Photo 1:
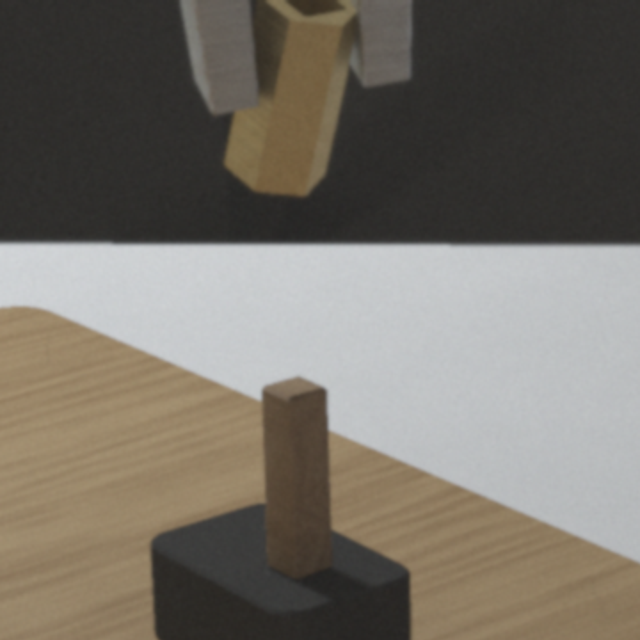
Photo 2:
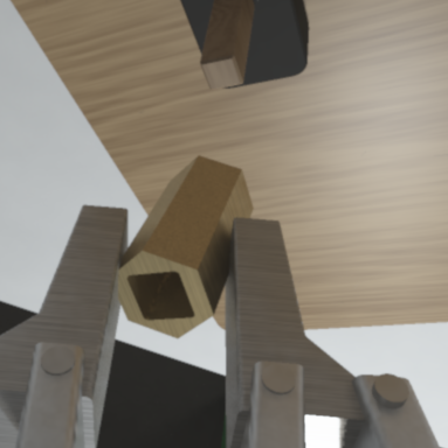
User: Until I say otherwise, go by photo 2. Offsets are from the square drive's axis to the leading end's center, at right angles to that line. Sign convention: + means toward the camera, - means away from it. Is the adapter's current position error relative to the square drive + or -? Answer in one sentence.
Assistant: The error is +.
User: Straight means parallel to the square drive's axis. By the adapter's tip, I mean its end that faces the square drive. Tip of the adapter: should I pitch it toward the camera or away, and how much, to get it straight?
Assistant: Toward, 16°
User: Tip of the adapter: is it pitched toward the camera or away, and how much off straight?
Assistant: Away, 16°
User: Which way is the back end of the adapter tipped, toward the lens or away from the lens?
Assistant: Toward the lens
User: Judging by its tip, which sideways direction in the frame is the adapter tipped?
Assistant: Right
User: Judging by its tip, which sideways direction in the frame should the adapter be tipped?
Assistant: Left
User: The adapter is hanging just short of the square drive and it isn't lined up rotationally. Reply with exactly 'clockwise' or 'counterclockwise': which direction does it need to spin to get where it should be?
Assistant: clockwise
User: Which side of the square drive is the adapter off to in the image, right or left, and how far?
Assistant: Right, 2.8 mm
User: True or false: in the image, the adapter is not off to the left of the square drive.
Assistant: True
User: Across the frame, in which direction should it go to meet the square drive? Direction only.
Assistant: left
